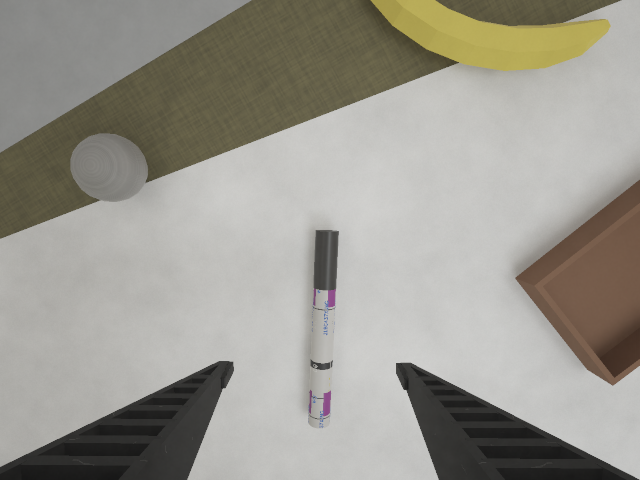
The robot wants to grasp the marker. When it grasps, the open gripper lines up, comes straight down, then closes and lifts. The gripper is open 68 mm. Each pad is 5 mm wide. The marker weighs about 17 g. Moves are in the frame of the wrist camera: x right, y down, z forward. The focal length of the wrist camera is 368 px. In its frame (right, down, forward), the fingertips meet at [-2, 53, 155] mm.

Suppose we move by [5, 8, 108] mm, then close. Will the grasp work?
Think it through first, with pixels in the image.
Open fingertips: [276, 325] and [372, 326]
Their height above the table: 7 mm
Way in: clear.
The fingers overlap it by 9 mm from their tips.
Width at the pads: 15 mm
Once gripped, the pads press on it head-on.
Weight: about 17 g
Center of mass: [323, 328], 2 mm horizontally from the middle of where it's gripped
The pads can hold that.
Answer: Yes.

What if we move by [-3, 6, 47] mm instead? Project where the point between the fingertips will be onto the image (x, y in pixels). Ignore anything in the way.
[311, 349]

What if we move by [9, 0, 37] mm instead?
[333, 342]
